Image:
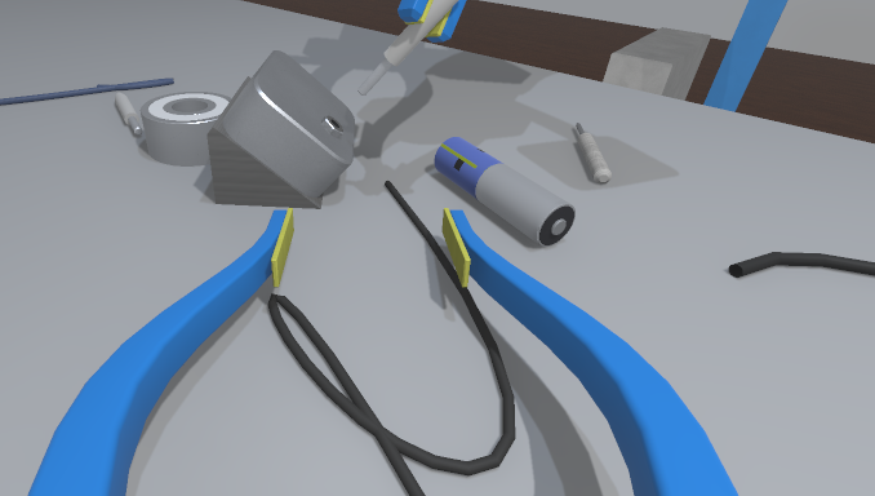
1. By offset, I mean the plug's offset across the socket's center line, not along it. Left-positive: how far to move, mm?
-1 mm
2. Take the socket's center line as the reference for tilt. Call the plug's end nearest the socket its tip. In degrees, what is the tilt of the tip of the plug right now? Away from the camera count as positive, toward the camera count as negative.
+9°
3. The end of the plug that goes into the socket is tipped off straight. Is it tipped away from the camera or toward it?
away
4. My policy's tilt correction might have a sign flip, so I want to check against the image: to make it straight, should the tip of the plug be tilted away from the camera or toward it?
The tip should be tilted toward the camera.
